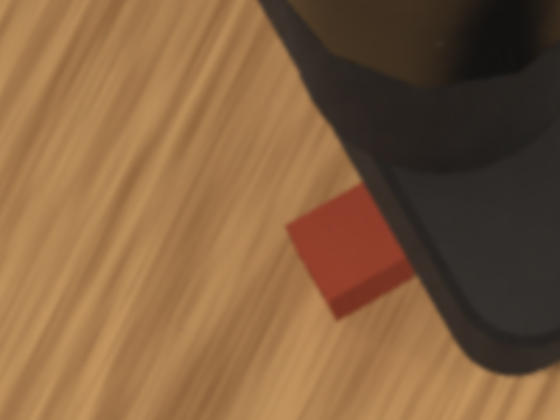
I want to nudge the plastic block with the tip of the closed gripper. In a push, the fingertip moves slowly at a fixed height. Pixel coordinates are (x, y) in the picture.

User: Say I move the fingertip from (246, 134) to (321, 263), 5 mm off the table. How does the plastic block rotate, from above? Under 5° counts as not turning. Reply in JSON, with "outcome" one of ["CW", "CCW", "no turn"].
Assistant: {"outcome": "CCW"}
